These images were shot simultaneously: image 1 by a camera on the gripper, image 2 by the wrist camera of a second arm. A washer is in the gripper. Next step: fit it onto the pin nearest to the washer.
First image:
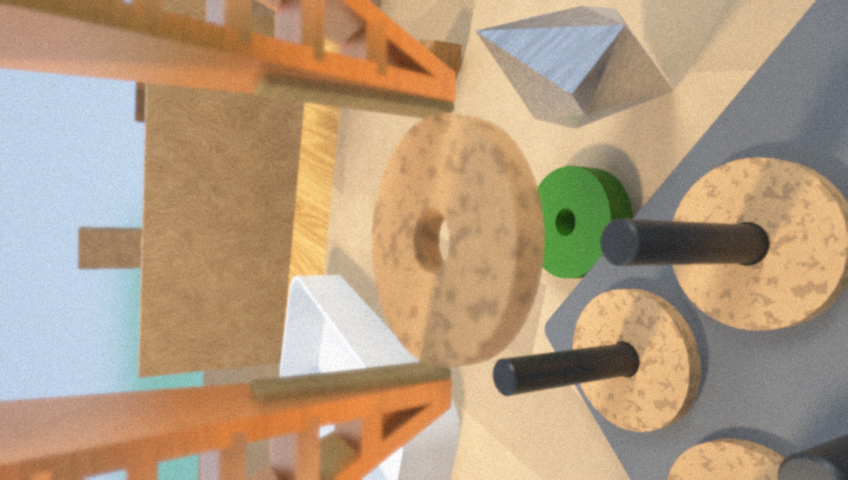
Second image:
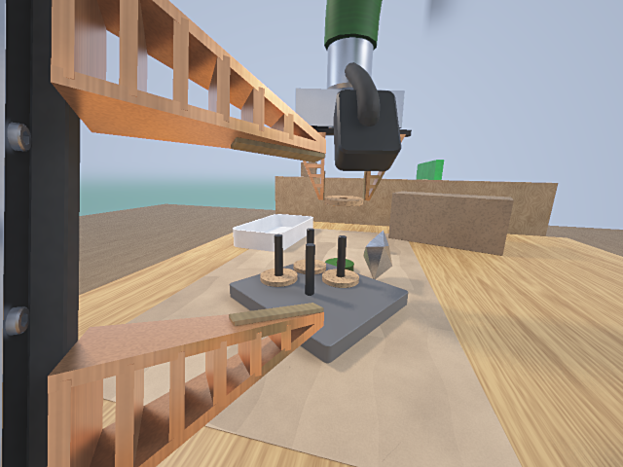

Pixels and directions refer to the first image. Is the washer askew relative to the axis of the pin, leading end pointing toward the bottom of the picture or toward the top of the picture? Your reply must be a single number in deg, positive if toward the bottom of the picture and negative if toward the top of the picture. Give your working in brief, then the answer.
Leading end at (457, 240)
10 mm back along its center line: (406, 240)
If it were straight, that would be at (405, 240)
The difference has a component of 0.0 px toward the bottom of the picture
At about 6.26 px/mm, that's 0.0 / 6.26 = 0.0 mm
Its rear end leans asin(0.0 / 10) = 0° that way
Answer: 0
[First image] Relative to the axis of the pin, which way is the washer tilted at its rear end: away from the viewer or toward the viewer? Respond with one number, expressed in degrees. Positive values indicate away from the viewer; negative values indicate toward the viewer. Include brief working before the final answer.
If it were straight, the washer would be seen about 56° from end-on
It's seen about 53° from end-on
Its rear end leans 56 - 53 = 3° toward the viewer, so its leading end points away from the viewer
Answer: -3
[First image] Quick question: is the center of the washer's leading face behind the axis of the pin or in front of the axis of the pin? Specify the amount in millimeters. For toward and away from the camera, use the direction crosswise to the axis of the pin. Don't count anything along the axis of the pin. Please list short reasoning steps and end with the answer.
The first image: leading end at (457, 240), pin at (616, 242)
The second image: leading end at (343, 203), pin at (342, 236)
Let g be the gap along the axis, d the offset away from the first image's camera, and s the offset downward in the first image
s ≈ 0.1 mm
In the first image it looks 25.5 mm out along the axis: 0.64 g + 0.77 d = 25.5
In the second image it looks 35.2 mm out along the axis: 0.97 g + 0.24 d - 0.03 s = 35.2
Solving: g = 35.4 mm, d = 3.7 mm
Answer: 3.7 mm behind
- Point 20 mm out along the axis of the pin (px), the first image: (540, 241)
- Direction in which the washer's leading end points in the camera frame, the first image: [0.84, 0.01, 0.55]
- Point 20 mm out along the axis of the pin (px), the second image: (343, 218)
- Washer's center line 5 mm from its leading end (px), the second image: (343, 198)
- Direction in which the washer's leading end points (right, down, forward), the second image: [-0.02, 0.96, 0.27]
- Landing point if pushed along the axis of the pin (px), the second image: (341, 235)
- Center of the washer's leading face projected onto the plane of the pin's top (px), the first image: (601, 242)
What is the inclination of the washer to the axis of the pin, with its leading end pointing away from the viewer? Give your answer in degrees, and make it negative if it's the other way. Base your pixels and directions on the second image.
3
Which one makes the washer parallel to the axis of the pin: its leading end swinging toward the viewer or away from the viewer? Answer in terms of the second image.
Toward
